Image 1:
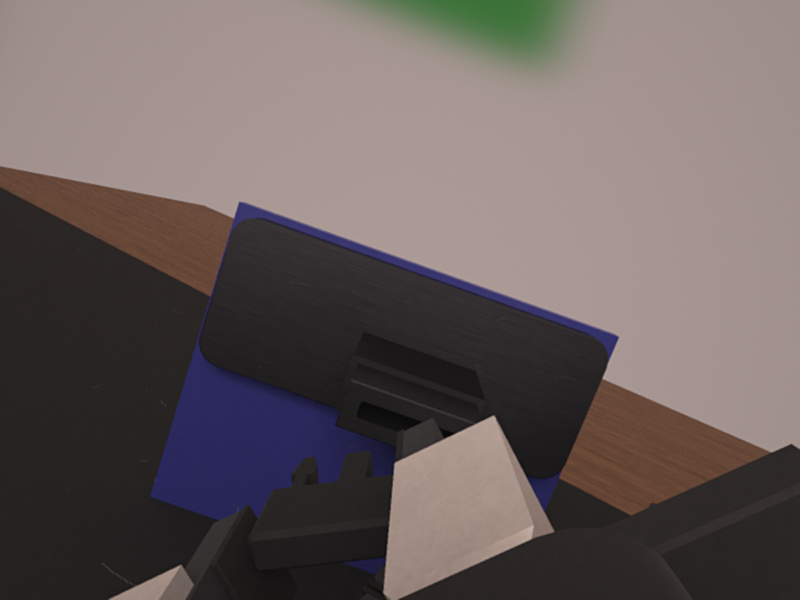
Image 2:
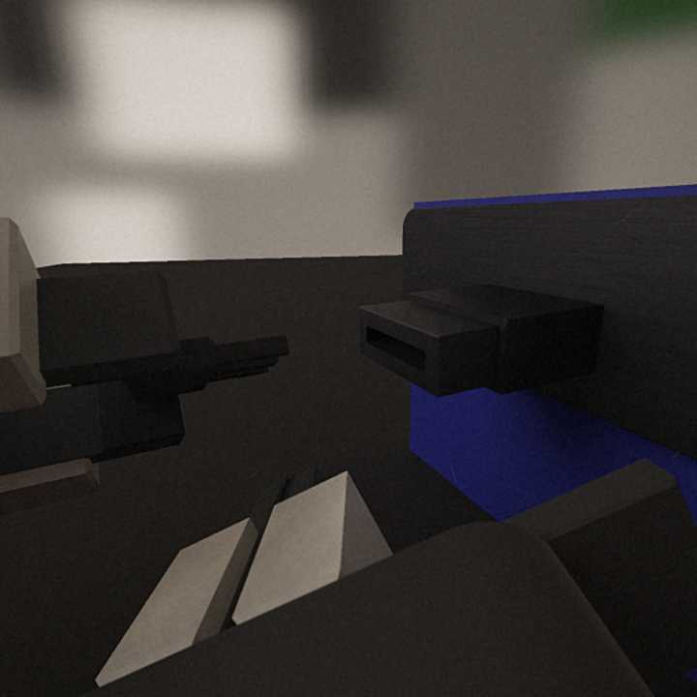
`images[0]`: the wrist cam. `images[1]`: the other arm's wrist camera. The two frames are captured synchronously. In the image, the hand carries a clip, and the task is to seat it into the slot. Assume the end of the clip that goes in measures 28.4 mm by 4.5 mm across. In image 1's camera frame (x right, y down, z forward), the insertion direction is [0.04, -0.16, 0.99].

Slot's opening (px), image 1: [408, 426]
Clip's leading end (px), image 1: [359, 460]
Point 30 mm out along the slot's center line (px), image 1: [405, 476]
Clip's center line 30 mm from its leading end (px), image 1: [343, 533]
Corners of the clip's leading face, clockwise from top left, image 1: [303, 457], [413, 443], [416, 462], [306, 476]
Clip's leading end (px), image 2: [275, 355]
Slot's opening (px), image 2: [392, 346]
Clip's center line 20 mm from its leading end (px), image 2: [192, 368]
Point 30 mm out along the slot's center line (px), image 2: [278, 364]
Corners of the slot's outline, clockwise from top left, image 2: [366, 325], [425, 351], [424, 372], [366, 342]
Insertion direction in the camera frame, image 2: [0.91, -0.14, 0.40]
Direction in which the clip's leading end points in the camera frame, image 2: [0.90, -0.15, 0.41]
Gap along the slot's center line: 28 mm
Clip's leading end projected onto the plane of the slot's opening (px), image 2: [372, 340]
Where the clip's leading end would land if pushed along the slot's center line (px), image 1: [370, 416]

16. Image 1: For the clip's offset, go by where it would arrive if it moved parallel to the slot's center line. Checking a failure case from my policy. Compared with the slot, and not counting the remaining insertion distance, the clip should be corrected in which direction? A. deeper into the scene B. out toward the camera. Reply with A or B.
A

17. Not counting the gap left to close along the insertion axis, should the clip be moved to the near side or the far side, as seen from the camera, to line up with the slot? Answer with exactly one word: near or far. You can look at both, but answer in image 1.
far

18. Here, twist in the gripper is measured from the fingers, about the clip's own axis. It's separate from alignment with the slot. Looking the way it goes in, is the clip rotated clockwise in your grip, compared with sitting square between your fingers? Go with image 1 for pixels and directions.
Yes

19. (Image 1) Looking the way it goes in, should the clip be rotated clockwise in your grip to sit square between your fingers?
No

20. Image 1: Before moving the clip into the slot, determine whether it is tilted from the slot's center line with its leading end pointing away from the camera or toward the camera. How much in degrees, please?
0°

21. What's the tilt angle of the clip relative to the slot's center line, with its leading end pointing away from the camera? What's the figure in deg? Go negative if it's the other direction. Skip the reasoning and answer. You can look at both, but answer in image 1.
0

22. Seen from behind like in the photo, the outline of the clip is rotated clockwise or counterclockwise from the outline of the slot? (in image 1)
counterclockwise

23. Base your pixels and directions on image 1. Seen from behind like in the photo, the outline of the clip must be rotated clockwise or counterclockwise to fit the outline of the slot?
clockwise

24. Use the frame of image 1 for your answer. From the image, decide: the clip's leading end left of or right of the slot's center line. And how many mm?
Left, 11 mm

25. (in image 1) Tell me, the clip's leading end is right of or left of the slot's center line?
Left
